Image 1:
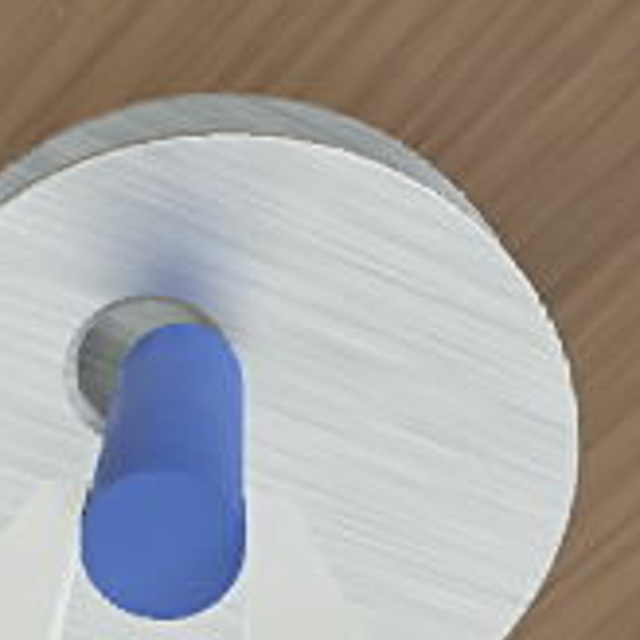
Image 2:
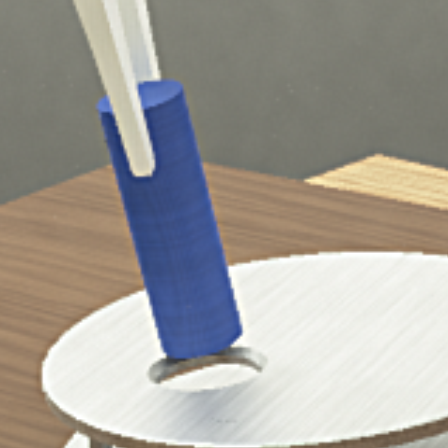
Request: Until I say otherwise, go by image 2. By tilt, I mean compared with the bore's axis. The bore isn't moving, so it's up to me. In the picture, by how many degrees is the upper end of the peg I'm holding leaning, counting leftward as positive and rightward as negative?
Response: 7°
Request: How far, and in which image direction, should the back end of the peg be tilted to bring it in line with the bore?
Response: 7° to the right
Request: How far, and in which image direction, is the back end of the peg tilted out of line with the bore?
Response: 7° to the left
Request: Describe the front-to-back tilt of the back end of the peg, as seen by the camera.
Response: Leaning toward the camera
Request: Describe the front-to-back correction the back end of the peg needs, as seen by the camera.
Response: Leaning away from the camera
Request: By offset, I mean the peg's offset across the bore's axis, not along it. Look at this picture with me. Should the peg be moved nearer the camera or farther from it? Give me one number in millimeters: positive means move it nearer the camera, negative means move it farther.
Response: +5.0 mm
